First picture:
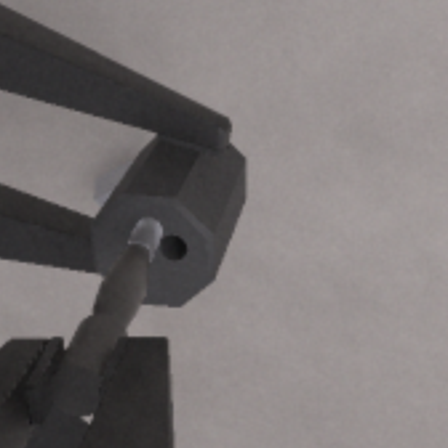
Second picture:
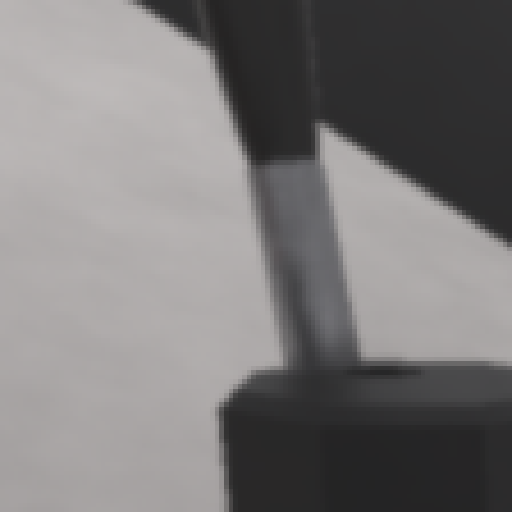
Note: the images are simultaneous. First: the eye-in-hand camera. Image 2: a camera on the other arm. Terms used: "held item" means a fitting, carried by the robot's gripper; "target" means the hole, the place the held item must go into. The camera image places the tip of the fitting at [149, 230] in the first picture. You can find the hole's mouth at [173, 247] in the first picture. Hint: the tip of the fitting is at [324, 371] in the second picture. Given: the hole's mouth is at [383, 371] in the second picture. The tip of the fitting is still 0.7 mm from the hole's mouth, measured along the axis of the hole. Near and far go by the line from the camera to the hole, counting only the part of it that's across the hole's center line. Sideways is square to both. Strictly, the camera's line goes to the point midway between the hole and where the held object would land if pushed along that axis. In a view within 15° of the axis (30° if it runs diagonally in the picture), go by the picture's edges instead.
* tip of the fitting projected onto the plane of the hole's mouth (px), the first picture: [149, 229]
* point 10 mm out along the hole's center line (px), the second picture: [377, 256]
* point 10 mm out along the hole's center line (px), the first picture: [163, 267]
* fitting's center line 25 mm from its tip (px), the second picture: [264, 65]
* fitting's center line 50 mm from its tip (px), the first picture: [110, 318]

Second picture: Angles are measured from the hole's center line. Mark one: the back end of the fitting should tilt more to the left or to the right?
right

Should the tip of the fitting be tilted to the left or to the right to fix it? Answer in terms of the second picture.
The tip should be tilted to the left.

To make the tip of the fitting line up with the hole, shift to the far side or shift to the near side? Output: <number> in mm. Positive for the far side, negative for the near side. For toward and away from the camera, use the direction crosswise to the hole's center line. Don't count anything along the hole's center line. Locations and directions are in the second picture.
5

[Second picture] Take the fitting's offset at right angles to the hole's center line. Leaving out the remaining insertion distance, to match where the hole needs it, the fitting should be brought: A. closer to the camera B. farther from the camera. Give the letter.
B

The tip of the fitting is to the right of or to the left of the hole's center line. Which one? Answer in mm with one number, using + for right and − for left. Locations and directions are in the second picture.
-5

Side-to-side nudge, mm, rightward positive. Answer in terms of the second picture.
5 mm

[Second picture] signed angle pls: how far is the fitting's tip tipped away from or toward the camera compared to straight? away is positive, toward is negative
-7°
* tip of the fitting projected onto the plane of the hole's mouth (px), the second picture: [325, 379]
